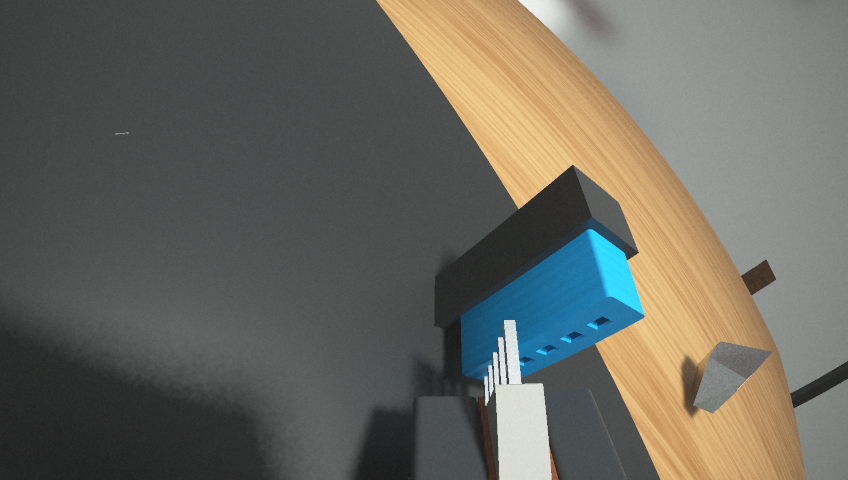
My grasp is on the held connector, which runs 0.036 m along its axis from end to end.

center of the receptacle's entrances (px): (547,350)
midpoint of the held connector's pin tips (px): (497,354)
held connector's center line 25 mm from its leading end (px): (502,454)
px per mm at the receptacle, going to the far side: 1.6
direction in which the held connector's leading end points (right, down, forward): [0.03, -0.75, 0.66]
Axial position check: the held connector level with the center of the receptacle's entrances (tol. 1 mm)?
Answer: yes
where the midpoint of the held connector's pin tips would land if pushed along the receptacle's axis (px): (496,353)
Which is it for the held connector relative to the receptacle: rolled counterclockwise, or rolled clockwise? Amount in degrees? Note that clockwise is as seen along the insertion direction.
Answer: counterclockwise, 35°
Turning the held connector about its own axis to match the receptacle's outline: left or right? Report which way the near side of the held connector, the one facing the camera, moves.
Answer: right
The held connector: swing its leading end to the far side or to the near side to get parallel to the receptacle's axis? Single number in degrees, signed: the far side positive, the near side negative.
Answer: 0
